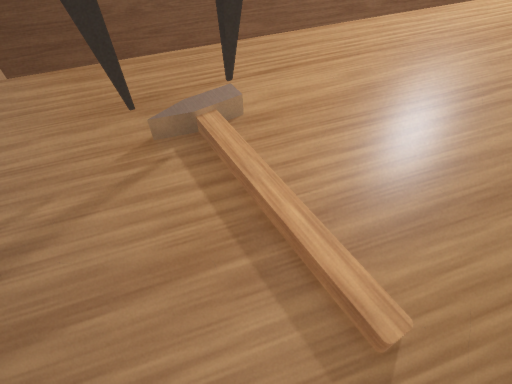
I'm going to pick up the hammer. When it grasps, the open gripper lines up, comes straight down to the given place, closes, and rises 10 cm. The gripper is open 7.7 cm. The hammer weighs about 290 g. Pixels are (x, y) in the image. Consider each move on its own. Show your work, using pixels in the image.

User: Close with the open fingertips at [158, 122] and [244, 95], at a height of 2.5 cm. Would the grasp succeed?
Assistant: Way in: clear.
Between the pads: nothing. They close 0.9 cm short of it.
Answer: No

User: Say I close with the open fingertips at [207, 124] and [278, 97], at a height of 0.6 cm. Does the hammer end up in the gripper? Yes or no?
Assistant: Way in: a finger hits the hammer at [206, 115].
Answer: No

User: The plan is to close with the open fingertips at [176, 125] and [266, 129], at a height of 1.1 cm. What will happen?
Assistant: Way in: a finger hits the hammer at [174, 115].
Answer: A finger hits the hammer on the way in.

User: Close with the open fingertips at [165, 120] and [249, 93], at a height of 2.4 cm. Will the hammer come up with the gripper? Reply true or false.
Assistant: Way in: clear.
Between the pads: nothing. They close 0.8 cm short of it.
Answer: false

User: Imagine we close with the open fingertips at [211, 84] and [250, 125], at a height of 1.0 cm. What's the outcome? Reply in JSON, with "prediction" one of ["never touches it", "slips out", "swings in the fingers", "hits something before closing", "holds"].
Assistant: Way in: clear.
The fingers overlap it by 1.2 cm from their tips.
Width at the pads: 2.1 cm
Once gripped, the pads press on it head-on.
Weight: about 290 g
Center of mass: [212, 121], 3.0 cm horizontally from the middle of where it's gripped
The pads can hold that.
Answer: {"prediction": "holds"}

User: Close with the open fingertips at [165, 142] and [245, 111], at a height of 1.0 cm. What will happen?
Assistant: Way in: clear.
The fingers overlap it by 0.7 cm from their tips.
Width at the pads: 1.9 cm
Once gripped, the pads press on it head-on.
Weight: about 290 g
Center of mass: [212, 121], 0.4 cm horizontally from the middle of where it's gripped
The pads can hold that.
Answer: It's held firmly, and lifts cleanly.

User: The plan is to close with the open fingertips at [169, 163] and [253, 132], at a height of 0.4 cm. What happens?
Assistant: Way in: clear.
The fingers overlap it by 1.2 cm from their tips.
Width at the pads: 1.9 cm
Once gripped, the pads press on it about 5° from head-on.
Weight: about 290 g
Center of mass: [212, 121], 2.4 cm horizontally from the middle of where it's gripped
The pads can hold that.
Answer: It's held firmly, and lifts cleanly.
